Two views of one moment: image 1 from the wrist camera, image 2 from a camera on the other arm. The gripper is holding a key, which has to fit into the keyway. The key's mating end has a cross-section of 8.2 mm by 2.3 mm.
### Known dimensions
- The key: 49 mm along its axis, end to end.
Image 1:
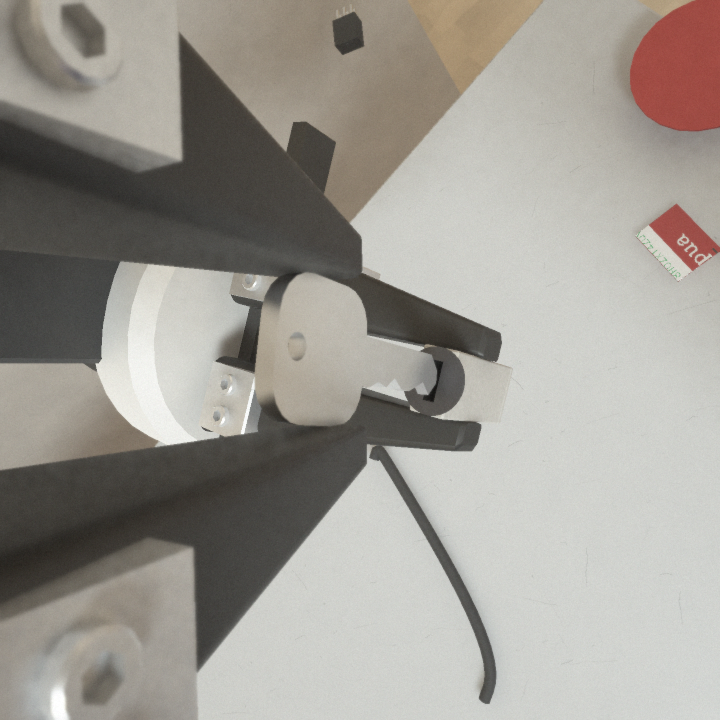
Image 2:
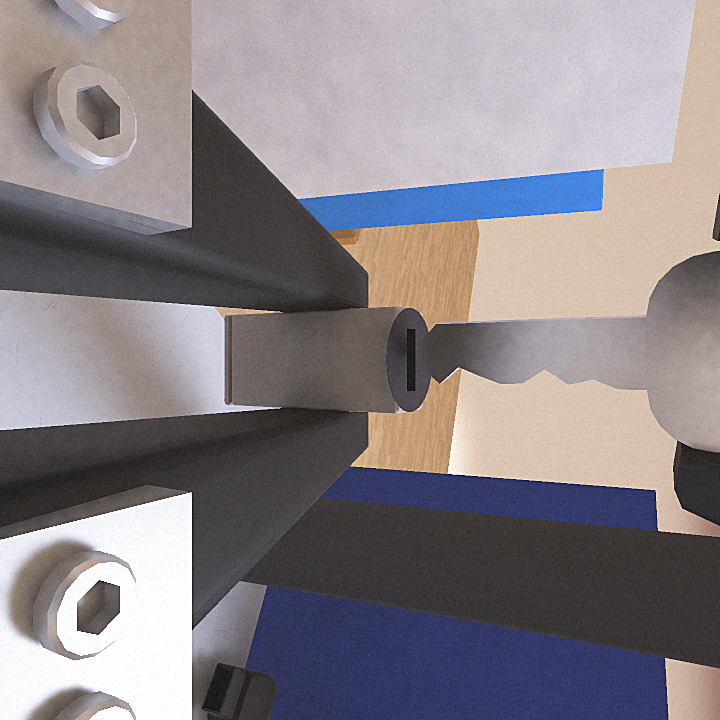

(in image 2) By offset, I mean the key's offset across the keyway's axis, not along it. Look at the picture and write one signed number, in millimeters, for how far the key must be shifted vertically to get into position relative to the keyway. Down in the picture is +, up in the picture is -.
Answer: +0.8 mm
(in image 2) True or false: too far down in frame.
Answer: False
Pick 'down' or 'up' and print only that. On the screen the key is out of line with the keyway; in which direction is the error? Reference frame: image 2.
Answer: up
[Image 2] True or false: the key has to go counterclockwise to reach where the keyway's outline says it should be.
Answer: False.
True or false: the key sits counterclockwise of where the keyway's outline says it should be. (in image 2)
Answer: True.
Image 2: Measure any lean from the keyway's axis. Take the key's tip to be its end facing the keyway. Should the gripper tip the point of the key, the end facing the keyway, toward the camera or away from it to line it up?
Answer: Away from it
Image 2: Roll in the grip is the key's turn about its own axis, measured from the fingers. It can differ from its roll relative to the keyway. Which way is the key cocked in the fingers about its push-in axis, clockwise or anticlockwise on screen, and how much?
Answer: clockwise, 3°
